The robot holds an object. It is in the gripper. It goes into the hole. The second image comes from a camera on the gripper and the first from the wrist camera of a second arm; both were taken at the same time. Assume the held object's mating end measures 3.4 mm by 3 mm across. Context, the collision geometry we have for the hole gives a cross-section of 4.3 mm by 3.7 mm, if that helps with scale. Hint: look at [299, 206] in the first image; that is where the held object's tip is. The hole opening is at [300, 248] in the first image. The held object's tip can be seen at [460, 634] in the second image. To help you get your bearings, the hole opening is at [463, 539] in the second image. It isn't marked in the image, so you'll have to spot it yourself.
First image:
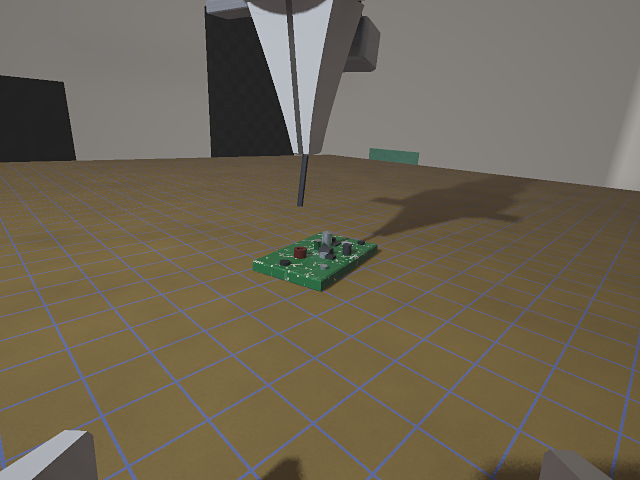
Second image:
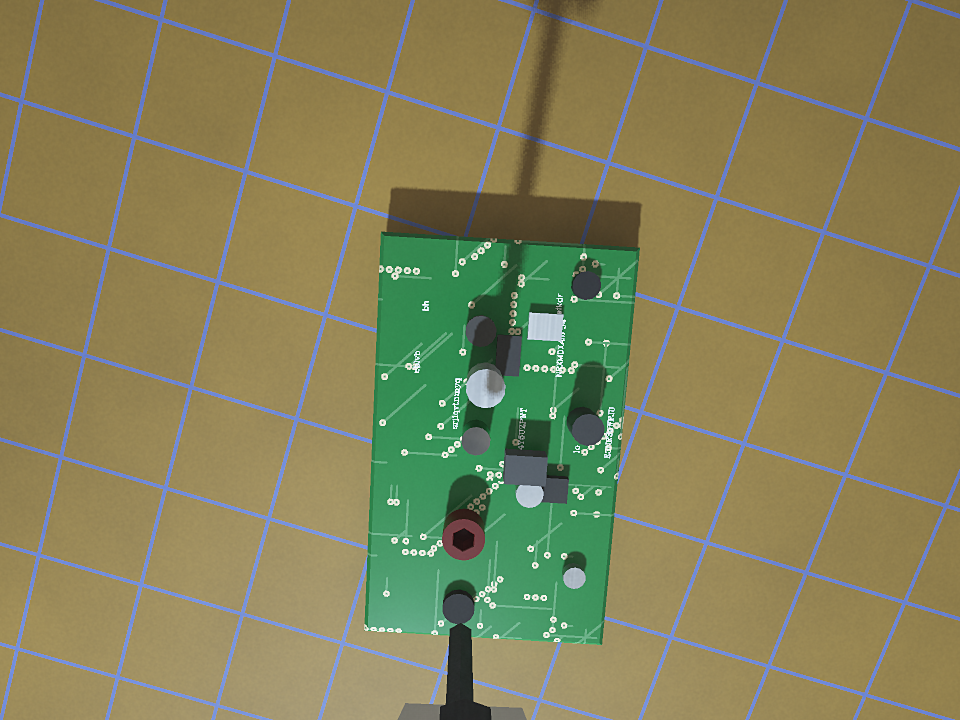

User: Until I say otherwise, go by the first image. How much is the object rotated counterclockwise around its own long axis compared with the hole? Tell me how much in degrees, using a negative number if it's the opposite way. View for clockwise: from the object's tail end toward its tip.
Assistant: 2
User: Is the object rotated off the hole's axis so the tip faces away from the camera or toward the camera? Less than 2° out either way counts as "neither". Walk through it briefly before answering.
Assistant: If it were straight, the object would be seen about 78° from end-on
It's seen about 84° from end-on
Its tail end leans 84 - 78 = 6° away from the camera, so its tip points toward the camera
So: Toward
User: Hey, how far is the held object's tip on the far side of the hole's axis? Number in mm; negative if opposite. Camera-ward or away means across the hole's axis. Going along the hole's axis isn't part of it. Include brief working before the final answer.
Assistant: The first image: tip at [299, 206], hole at [300, 248]
The second image: tip at [460, 634], hole at [463, 539]
Let g be the gap along the axis, d the offset away from the first image's camera, and s the offset to the right in the first image
s ≈ -1.1 mm
In the first image it looks 24.1 mm out along the axis: 0.94 g + 0.33 d = 24.1
In the second image it looks 12.5 mm out along the axis: 0.4 g - 0.77 d - 0.49 s = 12.5
Solving: g = 26.3 mm, d = -1.9 mm
So: -1.9
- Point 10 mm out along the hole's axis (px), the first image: [300, 232]
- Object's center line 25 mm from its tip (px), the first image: [304, 161]
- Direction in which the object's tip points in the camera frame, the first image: [-0.12, 0.97, 0.20]
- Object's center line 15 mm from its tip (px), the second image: [459, 694]
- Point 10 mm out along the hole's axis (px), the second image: [462, 565]
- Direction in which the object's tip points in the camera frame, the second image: [-0.01, 0.00, 1.00]
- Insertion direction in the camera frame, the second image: [0.01, -0.13, 0.99]
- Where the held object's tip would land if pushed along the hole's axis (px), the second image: [463, 551]
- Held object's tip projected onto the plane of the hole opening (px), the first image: [298, 249]
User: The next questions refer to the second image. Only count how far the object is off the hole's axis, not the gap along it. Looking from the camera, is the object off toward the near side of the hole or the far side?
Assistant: Far side
